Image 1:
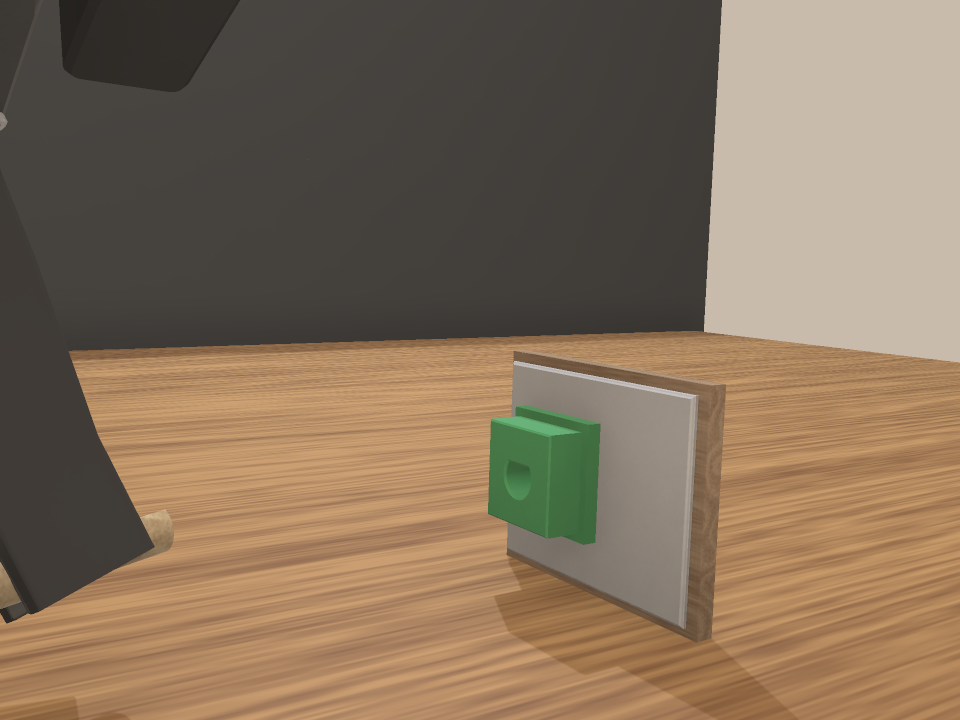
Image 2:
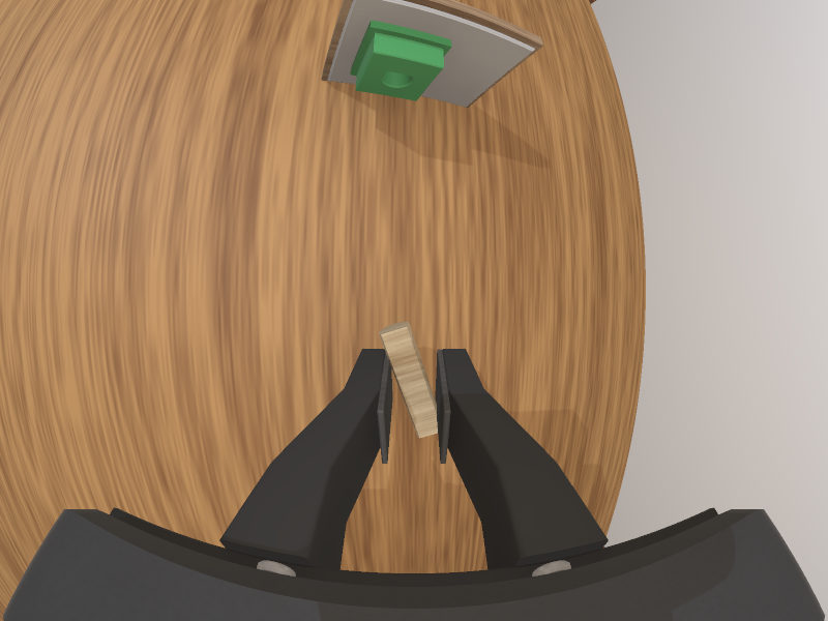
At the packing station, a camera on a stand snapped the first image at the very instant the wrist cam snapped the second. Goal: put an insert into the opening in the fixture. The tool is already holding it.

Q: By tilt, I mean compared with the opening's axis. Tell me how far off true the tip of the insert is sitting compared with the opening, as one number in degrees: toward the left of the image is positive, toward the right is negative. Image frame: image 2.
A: 18°

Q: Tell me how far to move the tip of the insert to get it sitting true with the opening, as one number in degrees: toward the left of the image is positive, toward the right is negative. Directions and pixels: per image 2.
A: -18°

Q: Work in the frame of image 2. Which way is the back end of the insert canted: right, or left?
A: It's canted right.

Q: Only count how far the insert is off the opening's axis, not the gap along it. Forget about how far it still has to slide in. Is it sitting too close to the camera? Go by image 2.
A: No

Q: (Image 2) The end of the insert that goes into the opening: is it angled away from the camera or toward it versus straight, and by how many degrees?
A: Toward the camera, 10°
